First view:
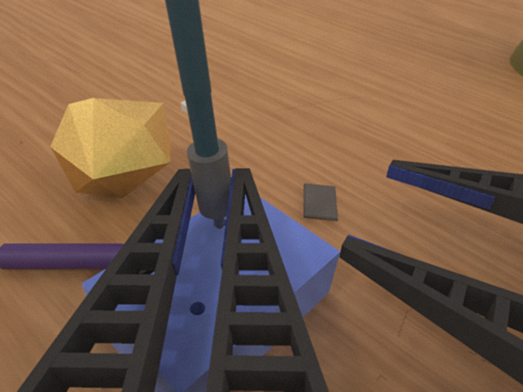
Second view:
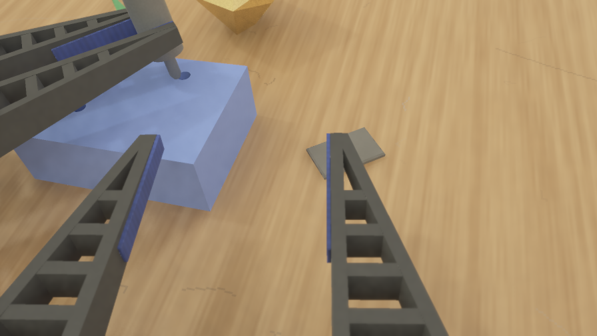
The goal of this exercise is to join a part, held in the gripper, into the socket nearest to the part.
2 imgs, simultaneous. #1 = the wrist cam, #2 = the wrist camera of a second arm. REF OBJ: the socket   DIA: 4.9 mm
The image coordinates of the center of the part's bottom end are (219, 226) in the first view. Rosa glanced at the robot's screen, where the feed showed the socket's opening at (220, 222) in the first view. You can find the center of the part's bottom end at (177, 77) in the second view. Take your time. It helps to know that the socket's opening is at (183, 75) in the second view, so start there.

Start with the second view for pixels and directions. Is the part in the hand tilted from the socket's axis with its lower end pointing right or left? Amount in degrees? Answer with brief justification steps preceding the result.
Lower end at (177, 77)
20 mm back along its center line: (156, 29)
If it were straight, that would be at (161, 30)
The difference has a component of 4.6 px left
At about 2.99 px/mm, that's 4.6 / 2.99 = 1.5 mm
Its tail end leans asin(1.5 / 20) = 4° that way, so its lower end points right
=> right, 4°

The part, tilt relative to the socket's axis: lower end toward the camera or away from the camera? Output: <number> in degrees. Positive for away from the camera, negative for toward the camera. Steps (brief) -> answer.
If it were straight, the part would be seen about 54° from end-on
It's seen about 60° from end-on
Its tail end leans 60 - 54 = 6° away from the camera, so its lower end points toward the camera
=> -6
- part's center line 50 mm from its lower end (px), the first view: (200, 113)
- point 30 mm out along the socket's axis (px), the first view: (220, 158)
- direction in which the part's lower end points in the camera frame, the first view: [0.04, 0.71, 0.70]
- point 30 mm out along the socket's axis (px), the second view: (160, 2)
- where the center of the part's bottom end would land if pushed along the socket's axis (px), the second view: (177, 78)
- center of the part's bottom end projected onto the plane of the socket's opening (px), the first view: (219, 227)
